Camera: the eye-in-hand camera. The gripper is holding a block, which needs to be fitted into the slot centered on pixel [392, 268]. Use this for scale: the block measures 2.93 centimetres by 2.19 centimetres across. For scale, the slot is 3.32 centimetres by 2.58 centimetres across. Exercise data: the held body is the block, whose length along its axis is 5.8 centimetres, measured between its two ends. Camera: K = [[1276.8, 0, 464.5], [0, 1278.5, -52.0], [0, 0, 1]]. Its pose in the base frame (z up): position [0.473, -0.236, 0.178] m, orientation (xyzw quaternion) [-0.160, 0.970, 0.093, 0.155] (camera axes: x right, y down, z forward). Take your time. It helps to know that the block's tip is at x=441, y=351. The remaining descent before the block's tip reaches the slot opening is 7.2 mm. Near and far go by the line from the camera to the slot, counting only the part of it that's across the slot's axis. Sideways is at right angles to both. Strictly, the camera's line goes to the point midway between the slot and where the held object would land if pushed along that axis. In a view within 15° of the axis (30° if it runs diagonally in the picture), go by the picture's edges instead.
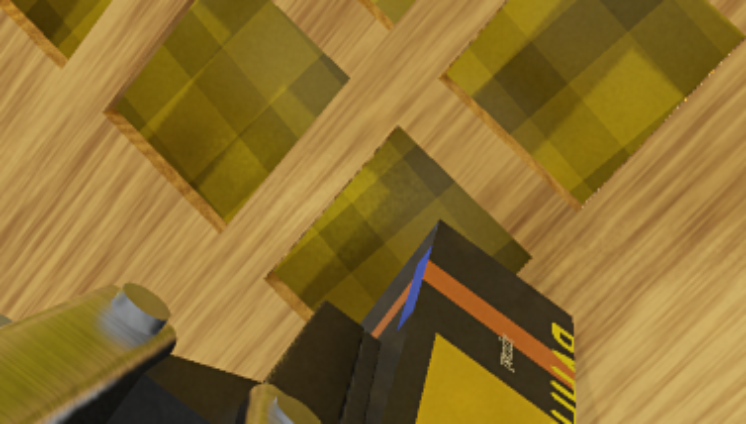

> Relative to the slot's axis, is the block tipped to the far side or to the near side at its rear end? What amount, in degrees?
11° to the near side
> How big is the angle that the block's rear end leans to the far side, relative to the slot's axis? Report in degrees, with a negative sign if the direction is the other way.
-11
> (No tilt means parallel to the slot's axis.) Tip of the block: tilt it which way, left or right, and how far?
10° to the right
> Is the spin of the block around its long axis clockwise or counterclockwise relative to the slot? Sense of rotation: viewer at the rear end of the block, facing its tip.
counterclockwise
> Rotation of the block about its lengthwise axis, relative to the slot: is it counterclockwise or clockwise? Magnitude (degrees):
4° counterclockwise
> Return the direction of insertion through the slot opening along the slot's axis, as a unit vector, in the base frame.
[0.00, 0.00, -1.00]
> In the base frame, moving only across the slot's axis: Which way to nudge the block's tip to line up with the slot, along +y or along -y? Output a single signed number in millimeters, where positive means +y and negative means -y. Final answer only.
-4
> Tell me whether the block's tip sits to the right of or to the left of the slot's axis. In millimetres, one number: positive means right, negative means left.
12
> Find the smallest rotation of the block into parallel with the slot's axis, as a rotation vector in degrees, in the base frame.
[-6, 14, 0]
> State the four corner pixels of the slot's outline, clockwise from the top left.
x=397, y=124, x=533, y=257, x=388, y=408, x=263, y=278
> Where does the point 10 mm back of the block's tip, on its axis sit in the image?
x=434, y=384
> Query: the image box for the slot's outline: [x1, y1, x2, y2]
[263, 124, 533, 408]
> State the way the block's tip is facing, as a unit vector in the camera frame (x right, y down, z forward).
[0.07, -0.11, 0.99]
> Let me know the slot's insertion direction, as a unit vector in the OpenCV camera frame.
[0.33, -0.13, 0.93]
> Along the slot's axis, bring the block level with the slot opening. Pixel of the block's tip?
x=459, y=329
